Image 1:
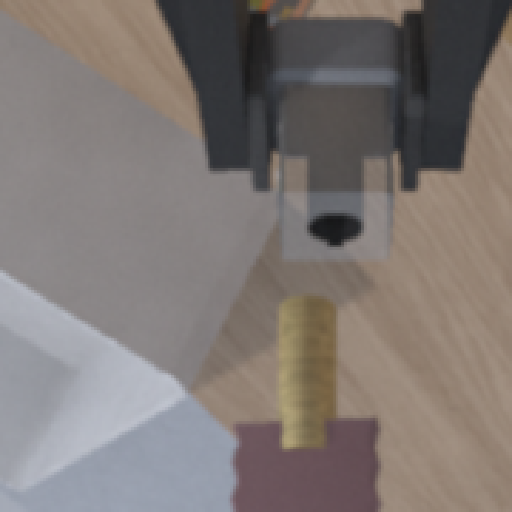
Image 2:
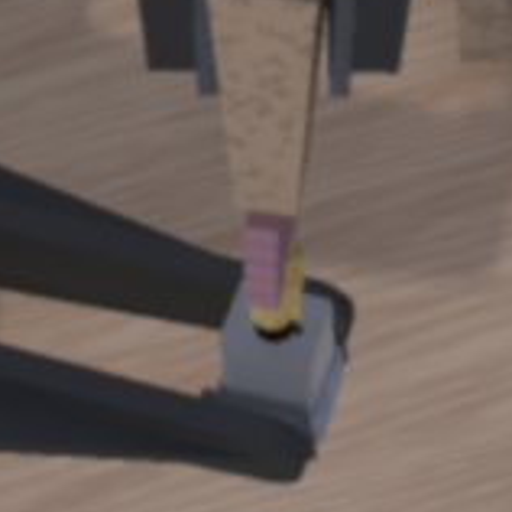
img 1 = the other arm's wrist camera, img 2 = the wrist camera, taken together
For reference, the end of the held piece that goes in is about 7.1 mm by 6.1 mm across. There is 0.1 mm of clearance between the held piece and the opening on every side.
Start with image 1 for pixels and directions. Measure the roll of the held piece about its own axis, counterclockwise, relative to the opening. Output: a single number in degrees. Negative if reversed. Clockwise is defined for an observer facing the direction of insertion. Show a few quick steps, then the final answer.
Across its tip, its midline runs from (280,307) to (336,304)
Matched to the opening, that would run from (279,306) to (336,306)
So it's rolled about 7° counterclockwise
=> 7
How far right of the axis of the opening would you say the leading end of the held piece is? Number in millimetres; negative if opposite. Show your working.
Tip at (308,306), opening at (335,228)
Gap along the axis ≈ 9.3 mm
Pushed straight in, it lands at (309,232)
Its miss has a component of 26.5 px left
Scale that way ≈ 9.09 px/mm
Offset = 26.5 / 9.09 = 2.9 mm
=> -2.9
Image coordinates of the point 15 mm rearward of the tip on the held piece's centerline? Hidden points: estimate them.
(307,440)
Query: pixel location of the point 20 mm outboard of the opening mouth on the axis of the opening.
(335,395)
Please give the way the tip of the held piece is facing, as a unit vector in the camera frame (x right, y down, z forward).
[0.00, -0.93, 0.36]
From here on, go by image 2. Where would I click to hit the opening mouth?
(275,324)
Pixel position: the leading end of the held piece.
(271,310)
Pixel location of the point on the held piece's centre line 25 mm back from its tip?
(272,211)
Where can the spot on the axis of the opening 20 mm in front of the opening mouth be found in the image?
(268,250)
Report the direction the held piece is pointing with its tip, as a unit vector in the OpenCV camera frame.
[-0.01, 0.49, 0.87]
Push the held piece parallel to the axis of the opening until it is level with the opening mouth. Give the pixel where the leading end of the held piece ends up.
(274,342)
